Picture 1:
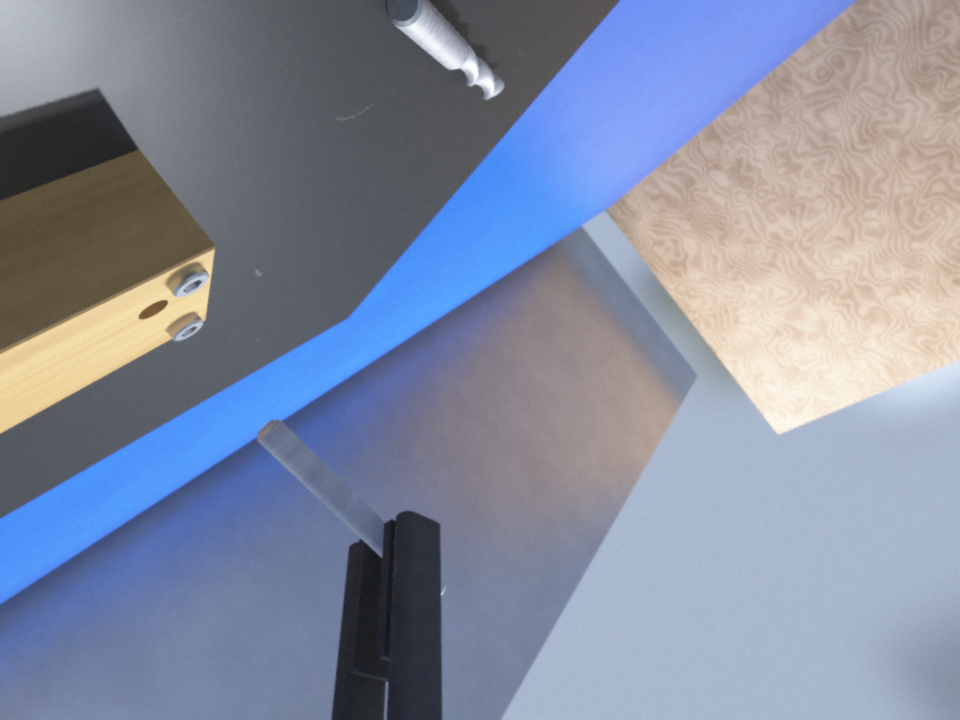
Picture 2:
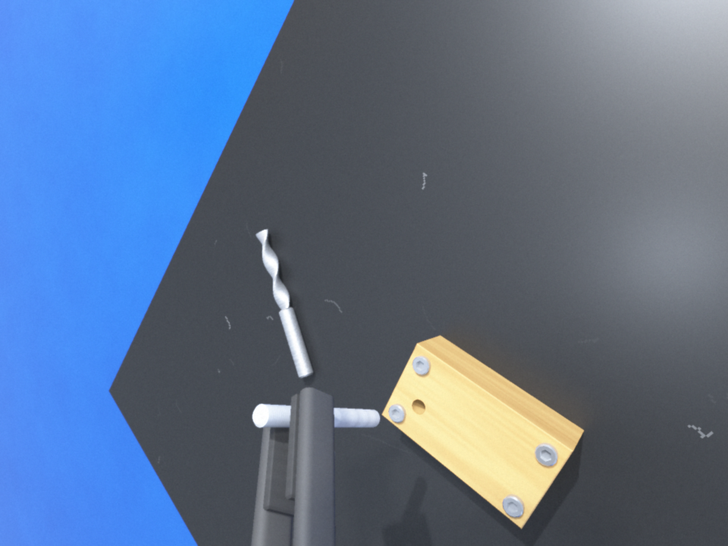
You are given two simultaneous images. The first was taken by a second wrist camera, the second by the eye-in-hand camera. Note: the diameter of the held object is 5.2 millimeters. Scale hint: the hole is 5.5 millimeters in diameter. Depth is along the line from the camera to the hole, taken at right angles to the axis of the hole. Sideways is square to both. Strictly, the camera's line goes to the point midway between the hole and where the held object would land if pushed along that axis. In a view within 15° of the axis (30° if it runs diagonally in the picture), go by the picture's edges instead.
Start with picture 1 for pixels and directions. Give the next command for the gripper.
Tilt the held object's rear end 8 degrees left and 15 degrees toward the camera, pivoting on its tip. Move the held object 2 mm left and 3 mm toward the camera. Then push it straight in.
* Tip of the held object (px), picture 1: (265, 426)
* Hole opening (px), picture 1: (153, 309)
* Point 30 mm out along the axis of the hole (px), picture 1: (261, 446)
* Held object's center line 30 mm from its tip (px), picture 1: (377, 534)
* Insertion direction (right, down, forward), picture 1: [-0.62, -0.79, -0.02]
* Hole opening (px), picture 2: (418, 407)
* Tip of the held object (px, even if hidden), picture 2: (374, 418)
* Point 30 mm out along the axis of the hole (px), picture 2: (374, 433)
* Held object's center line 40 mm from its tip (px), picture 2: (283, 416)
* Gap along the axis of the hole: 27 mm
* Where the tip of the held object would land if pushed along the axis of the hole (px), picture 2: (414, 396)
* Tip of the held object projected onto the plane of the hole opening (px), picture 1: (170, 306)
